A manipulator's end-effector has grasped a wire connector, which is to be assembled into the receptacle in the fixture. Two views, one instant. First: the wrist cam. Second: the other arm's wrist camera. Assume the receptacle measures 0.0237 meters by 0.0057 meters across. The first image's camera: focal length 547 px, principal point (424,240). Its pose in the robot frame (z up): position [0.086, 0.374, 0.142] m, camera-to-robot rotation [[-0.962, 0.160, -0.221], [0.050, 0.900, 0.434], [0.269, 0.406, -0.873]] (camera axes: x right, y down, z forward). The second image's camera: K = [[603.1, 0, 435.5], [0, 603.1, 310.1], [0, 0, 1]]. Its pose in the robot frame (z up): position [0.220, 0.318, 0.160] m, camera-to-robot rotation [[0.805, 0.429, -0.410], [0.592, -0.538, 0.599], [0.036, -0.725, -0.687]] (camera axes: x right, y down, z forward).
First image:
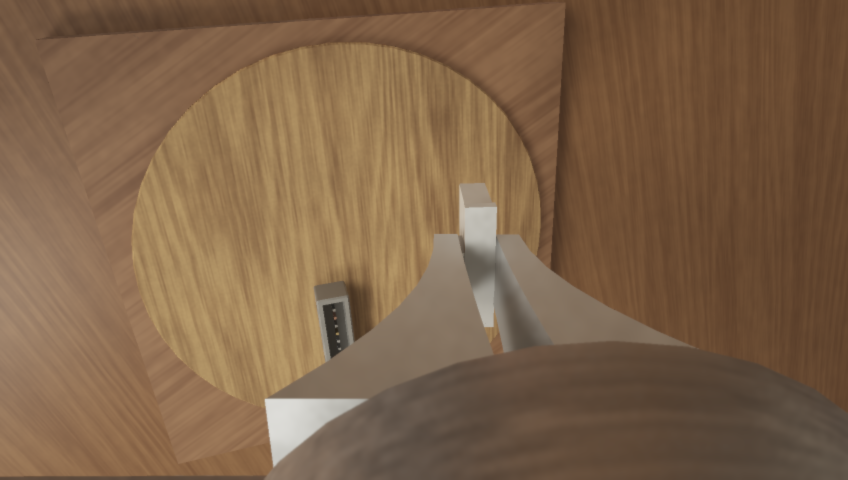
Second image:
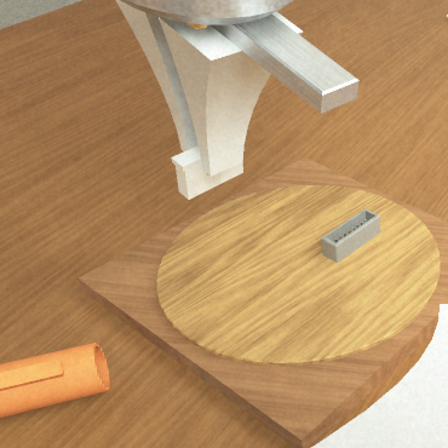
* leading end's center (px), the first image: (471,235)
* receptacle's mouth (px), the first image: (338,340)
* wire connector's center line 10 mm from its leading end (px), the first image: (476,257)
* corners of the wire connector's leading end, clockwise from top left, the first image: (459,183), (484,182), (482,284), (459,284)
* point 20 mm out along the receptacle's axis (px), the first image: (349,388)
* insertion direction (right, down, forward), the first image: [-0.27, -0.41, 0.87]
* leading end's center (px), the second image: (212,182)
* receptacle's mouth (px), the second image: (351,226)
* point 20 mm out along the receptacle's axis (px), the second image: (347,182)
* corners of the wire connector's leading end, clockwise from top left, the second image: (179,192), (233,165), (243,173), (188,200)
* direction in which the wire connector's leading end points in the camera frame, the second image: [-0.22, 0.59, 0.78]
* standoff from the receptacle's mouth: 27 mm
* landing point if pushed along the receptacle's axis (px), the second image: (227,243)
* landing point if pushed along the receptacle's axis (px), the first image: (434,192)
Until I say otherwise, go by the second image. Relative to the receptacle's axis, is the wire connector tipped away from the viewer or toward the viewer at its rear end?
toward
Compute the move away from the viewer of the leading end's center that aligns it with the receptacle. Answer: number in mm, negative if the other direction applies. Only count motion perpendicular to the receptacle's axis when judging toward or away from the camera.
+1
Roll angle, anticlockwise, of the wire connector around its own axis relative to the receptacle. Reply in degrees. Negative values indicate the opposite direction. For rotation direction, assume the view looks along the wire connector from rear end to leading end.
-1
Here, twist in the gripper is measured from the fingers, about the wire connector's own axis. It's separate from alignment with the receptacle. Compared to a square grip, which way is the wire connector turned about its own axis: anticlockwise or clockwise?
anticlockwise
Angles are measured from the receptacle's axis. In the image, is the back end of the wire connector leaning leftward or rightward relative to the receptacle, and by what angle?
Rightward, 8°
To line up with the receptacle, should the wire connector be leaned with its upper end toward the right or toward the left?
Its upper end should be leaned toward the left.
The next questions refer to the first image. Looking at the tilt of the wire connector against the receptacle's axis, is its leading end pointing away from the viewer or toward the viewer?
away
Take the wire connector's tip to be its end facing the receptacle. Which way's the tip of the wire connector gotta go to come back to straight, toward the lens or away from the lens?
Toward
